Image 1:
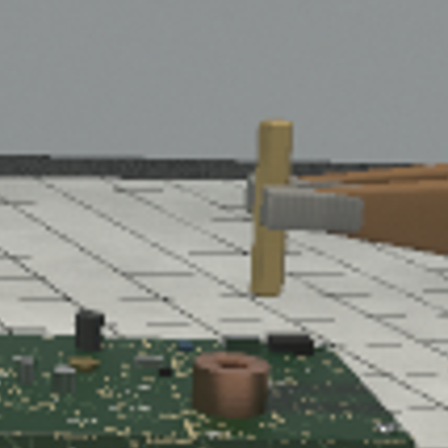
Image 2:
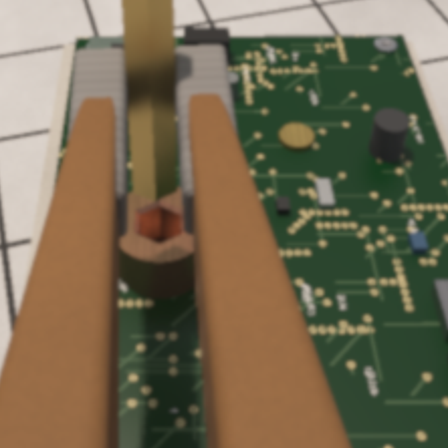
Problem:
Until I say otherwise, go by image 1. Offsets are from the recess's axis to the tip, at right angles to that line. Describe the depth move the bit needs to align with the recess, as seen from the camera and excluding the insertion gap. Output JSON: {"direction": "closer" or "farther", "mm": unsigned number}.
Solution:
{"direction": "closer", "mm": 1}
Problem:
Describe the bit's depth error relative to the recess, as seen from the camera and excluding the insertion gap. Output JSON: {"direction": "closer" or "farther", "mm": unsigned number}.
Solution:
{"direction": "farther", "mm": 1}
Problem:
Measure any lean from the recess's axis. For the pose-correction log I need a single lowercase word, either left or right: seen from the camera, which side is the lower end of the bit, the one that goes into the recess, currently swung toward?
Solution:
right
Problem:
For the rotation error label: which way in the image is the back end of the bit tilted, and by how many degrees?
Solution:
Left, 2°
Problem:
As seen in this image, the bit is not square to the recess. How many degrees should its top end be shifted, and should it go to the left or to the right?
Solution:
2 degrees, to the right
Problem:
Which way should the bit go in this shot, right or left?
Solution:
It should go left.
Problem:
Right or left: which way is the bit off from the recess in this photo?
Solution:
It's off to the right.
